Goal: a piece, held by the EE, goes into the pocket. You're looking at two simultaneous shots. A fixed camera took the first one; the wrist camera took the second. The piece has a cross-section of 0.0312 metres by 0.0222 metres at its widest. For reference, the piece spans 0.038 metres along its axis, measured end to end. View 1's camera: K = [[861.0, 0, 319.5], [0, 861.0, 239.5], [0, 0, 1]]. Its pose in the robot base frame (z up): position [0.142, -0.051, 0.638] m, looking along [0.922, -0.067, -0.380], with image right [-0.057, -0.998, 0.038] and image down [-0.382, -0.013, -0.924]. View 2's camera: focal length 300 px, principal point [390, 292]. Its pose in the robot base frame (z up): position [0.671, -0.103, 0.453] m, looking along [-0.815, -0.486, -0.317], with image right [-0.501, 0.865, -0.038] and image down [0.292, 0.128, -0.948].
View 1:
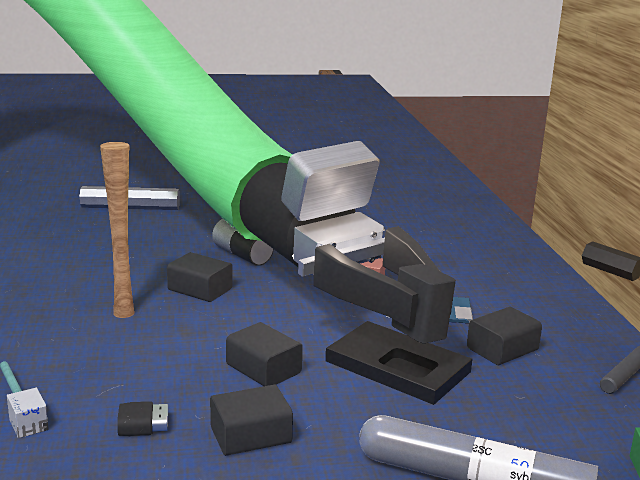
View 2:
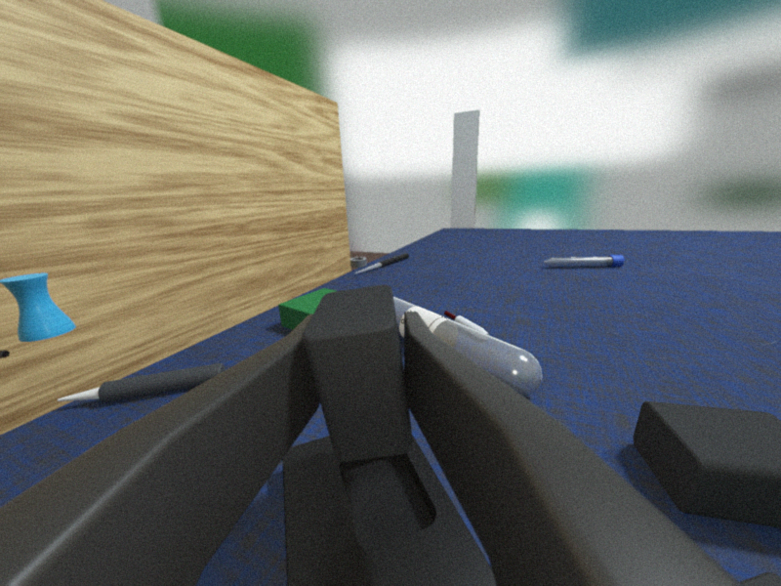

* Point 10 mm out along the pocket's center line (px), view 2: [382, 462]
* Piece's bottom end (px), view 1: [418, 331]
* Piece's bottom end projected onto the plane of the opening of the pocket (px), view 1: [415, 365]

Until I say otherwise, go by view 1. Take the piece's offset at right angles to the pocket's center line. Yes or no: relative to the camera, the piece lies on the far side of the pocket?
No

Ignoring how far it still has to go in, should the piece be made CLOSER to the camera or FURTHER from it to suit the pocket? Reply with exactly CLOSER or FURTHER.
FURTHER
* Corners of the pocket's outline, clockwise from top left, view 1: [375, 361], [395, 346], [441, 363], [421, 379]

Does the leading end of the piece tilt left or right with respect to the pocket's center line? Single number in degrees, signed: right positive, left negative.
-3.1

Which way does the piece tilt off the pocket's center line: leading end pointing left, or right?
Left

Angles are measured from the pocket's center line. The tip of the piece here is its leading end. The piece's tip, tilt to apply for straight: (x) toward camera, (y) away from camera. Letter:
y
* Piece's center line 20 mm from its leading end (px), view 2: [364, 363]
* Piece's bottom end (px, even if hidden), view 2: [375, 416]
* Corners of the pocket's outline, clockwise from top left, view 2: [336, 458], [399, 438], [442, 520], [361, 556]
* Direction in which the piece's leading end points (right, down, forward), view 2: [0.14, 0.93, 0.35]
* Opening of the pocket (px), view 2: [383, 486]
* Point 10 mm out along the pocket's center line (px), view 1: [409, 348]
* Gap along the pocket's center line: 0.024 m
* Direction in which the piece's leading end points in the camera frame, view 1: [-0.10, 0.95, 0.30]

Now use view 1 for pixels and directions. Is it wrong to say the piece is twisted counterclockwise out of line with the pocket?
Yes

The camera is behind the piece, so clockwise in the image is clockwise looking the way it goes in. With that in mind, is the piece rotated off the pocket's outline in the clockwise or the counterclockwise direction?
It's rotated off in the clockwise direction.
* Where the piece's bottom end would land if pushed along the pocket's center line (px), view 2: [378, 473]
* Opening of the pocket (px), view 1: [408, 362]

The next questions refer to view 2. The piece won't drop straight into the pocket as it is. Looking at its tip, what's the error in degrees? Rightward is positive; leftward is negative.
+6.1°

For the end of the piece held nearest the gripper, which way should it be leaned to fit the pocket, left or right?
right

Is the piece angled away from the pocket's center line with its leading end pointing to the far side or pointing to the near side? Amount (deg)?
1.5° to the far side
